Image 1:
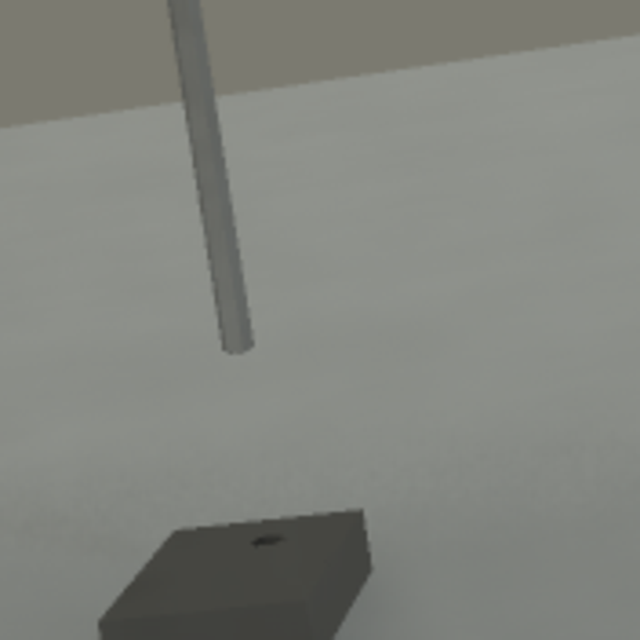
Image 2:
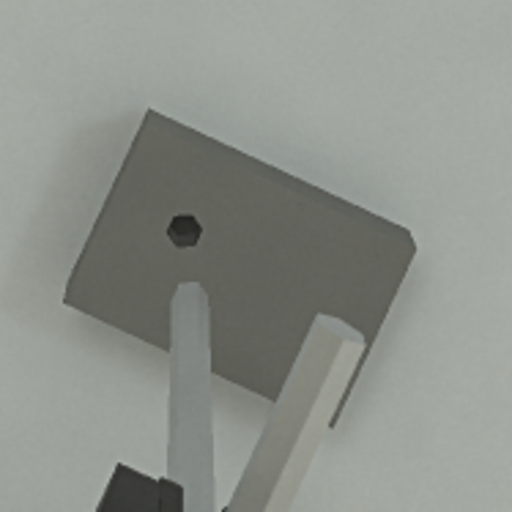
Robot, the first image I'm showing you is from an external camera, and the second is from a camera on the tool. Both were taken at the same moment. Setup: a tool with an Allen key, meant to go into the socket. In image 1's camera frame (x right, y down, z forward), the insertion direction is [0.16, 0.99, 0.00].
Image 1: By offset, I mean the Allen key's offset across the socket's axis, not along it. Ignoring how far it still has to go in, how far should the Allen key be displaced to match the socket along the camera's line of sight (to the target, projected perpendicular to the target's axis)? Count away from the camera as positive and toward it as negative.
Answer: +1 mm

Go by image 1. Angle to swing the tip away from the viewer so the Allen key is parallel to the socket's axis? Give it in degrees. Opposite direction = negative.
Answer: 0.0

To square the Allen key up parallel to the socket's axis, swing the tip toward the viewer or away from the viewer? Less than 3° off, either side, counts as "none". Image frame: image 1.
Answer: none
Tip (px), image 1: (238, 350)
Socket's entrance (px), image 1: (268, 540)
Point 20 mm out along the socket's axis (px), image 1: (245, 393)
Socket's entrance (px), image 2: (184, 231)
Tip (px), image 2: (190, 297)
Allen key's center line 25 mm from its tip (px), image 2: (190, 378)
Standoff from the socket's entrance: 26 mm
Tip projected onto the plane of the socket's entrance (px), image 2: (189, 231)
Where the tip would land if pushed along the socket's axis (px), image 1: (269, 541)

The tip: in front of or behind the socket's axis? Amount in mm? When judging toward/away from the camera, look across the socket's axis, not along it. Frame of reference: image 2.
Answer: 0 mm

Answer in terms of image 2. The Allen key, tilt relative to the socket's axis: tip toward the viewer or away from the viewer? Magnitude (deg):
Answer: 0.0°

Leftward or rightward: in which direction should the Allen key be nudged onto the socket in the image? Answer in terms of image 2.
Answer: Leftward

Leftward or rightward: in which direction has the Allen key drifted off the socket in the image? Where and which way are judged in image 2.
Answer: Rightward
